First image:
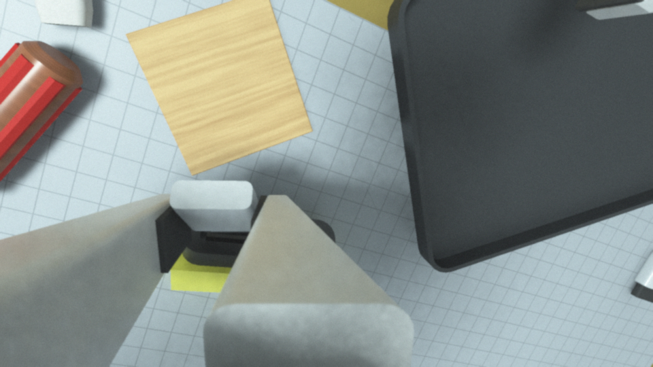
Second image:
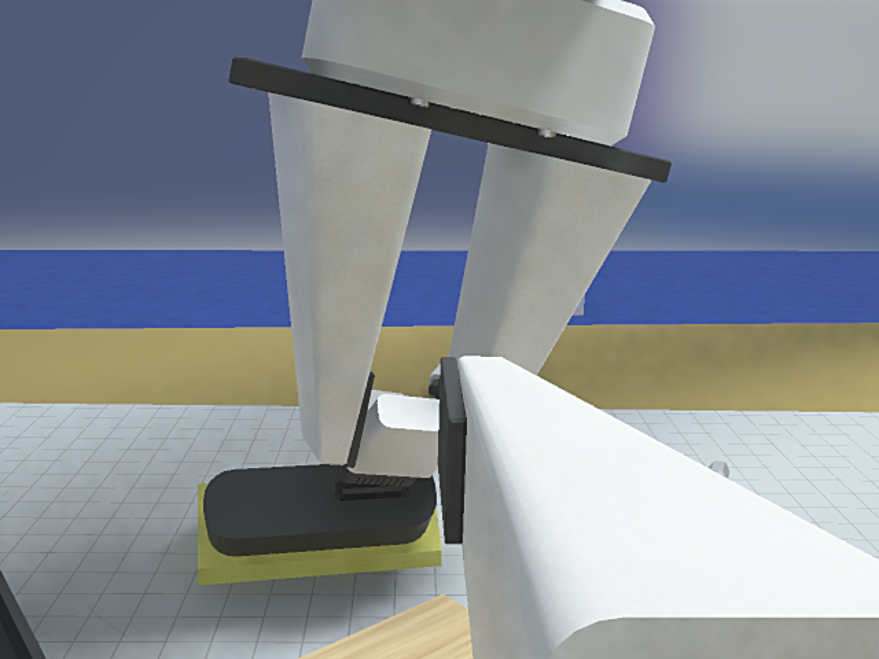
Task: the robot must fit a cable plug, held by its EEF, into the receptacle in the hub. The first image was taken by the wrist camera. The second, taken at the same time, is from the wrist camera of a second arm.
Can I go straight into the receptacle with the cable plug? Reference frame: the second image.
Not yet. Swing the cable plug's rear end 13° left and 11° closer to the camera, pivoting on its tip. Then guide it straight in.
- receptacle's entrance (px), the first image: x=228, y=235
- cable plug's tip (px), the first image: x=231, y=226
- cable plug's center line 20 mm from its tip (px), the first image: x=220, y=209
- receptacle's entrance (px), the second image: x=373, y=488
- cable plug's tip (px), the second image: x=376, y=476
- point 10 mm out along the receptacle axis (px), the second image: x=376, y=475
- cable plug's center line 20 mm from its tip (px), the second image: x=403, y=440
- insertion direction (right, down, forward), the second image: [-0.15, 0.50, 0.85]
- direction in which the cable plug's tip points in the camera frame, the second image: [-0.40, 0.57, 0.71]
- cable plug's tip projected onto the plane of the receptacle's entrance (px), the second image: x=372, y=489
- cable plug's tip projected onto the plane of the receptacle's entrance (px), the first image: x=228, y=235
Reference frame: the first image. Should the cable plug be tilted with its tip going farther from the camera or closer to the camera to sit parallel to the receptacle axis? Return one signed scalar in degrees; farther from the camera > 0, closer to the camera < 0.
-9
